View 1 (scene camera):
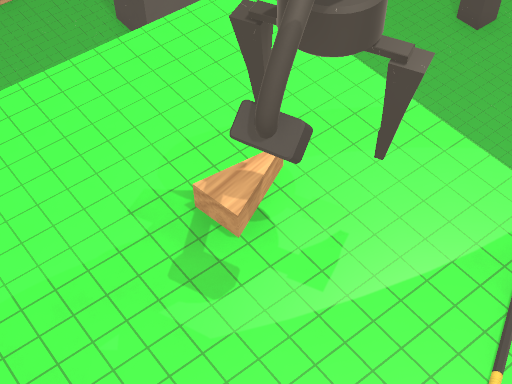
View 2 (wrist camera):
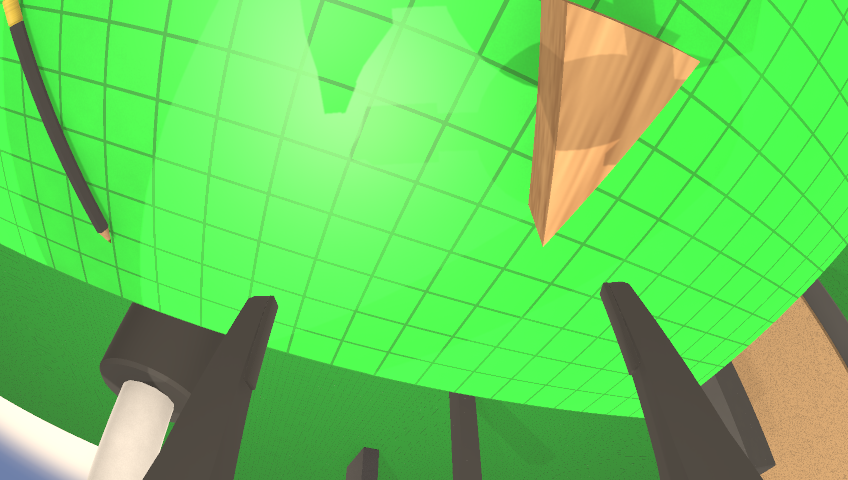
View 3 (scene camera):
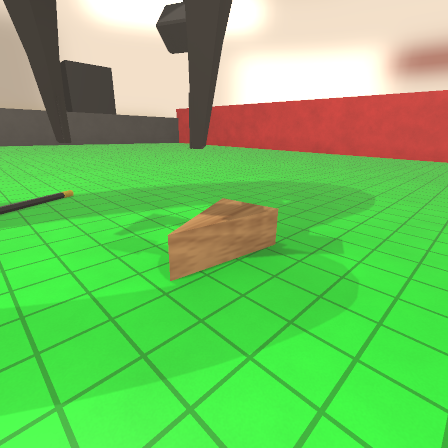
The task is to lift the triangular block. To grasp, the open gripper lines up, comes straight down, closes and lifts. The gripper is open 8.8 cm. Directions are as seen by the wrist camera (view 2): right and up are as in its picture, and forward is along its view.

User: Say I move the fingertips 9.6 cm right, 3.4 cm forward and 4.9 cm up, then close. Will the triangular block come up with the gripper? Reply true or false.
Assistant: false
